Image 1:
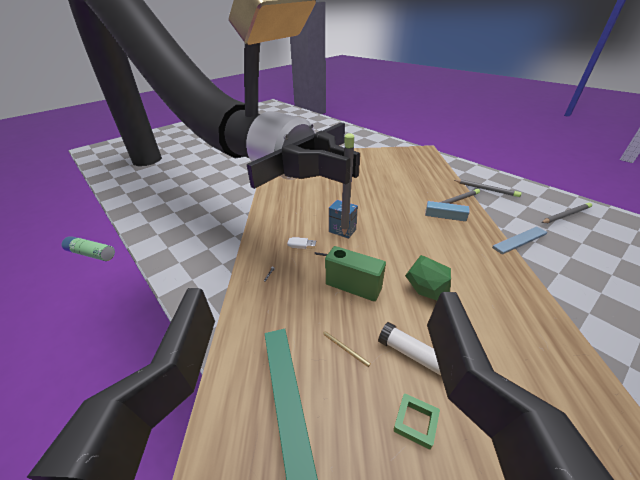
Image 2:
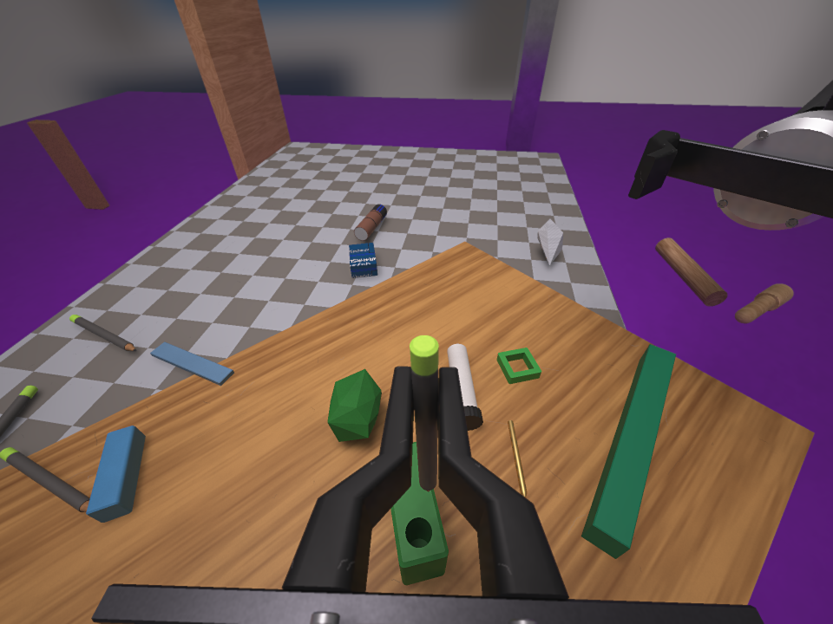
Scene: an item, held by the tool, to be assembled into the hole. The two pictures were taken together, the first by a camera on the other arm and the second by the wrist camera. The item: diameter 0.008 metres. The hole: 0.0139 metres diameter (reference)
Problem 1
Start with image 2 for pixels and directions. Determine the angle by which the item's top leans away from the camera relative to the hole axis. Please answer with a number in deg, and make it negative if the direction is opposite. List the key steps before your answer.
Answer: Leading end at (428, 491)
50 mm back along its center line: (426, 438)
If it were straight, that would be at (429, 438)
The difference has a component of 0.0 px farther from the camera
At about 2.5 px/mm, that's 0.0 / 2.5 = 0.0 mm
Its top leans asin(0.0 / 50) = 0° that way
So: 0
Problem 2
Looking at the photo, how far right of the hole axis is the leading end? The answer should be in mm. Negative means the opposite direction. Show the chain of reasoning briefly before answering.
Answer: Leading end at (428, 491), hole at (418, 532)
Gap along the axis ≈ 32.2 mm
Pushed straight in, it lands at (427, 514)
Its miss has a component of 8.9 px right
Scale that way ≈ 1.91 px/mm
Offset = 8.9 / 1.91 = 4.7 mm
So: +4.7
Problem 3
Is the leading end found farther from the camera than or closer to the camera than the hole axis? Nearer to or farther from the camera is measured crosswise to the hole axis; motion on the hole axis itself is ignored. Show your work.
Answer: Image 2: leading end at (428, 491), hole at (418, 532)
Image 1: leading end at (344, 235), hole at (339, 253)
Let g be the gap along the axis, d the offset away from image 2's camera, and s the offset to the right in image 2
s ≈ 4.7 mm
In image 2 it looks 16.3 mm out along the axis: 0.27 g + 0.96 d - 0.04 s = 16.3
In image 1 it looks 18.5 mm out along the axis: 0.75 g - 0.39 d - 0.53 s = 18.5
Solving: g = 32.2 mm, d = 8.1 mm
So: farther
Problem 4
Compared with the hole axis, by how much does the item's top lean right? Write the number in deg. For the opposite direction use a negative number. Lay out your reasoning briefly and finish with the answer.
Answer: Leading end at (428, 491)
50 mm back along its center line: (426, 438)
If it were straight, that would be at (429, 438)
The difference has a component of 3.0 px left
At about 2.67 px/mm, that's 3.0 / 2.67 = 1.1 mm
Its top leans asin(1.1 / 50) = 1° that way, so its leading end points right
So: -1
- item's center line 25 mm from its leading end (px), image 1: (345, 215)
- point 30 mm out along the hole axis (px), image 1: (340, 232)
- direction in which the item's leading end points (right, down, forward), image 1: [0.02, 0.79, 0.62]
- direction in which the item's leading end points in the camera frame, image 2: [0.03, 0.74, 0.67]
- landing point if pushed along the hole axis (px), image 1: (343, 259)
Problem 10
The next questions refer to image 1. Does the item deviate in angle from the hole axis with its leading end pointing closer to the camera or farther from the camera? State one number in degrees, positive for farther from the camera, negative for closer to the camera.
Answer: -1
